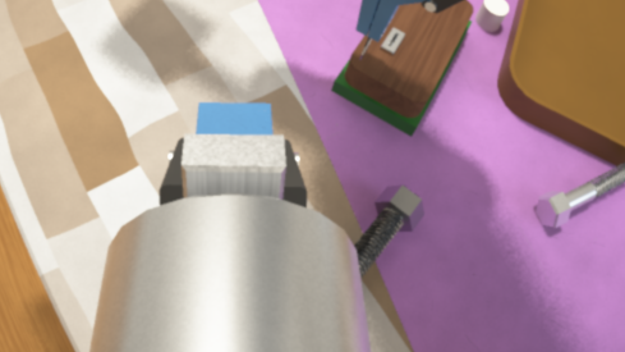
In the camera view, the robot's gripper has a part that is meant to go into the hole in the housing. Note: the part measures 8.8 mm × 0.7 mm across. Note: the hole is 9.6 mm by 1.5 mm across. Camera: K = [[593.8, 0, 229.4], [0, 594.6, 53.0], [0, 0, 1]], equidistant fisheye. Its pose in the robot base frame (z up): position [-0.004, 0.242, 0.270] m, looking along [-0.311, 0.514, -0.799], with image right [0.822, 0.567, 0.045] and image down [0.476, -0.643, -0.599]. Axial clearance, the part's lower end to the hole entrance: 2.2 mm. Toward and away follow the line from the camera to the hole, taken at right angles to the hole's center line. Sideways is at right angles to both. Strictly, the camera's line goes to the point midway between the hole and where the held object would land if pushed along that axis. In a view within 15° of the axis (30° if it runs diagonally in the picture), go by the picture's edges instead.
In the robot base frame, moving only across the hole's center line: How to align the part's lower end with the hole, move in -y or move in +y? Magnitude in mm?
+y, 19 mm
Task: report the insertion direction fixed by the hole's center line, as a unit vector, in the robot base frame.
[0.00, 0.00, -1.00]
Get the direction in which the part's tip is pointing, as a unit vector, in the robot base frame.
[0.00, 0.00, -1.00]
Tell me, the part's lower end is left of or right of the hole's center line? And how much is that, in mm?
Left, 11 mm
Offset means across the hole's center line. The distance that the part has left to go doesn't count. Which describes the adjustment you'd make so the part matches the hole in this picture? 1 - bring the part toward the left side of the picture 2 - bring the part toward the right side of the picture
2
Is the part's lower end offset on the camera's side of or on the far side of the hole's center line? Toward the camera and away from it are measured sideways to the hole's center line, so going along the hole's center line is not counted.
Camera's side
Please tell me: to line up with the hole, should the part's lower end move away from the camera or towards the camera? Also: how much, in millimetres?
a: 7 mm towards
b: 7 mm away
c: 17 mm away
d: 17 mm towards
c
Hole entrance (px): [393, 39]
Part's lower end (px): [363, 53]
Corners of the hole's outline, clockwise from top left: [396, 32], [398, 34], [391, 46], [388, 45]
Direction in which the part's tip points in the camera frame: [-0.05, 0.60, 0.80]
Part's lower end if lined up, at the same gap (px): [394, 36]
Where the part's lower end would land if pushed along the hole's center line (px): [362, 56]
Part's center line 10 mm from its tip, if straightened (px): [368, 40]
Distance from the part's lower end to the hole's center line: 21 mm
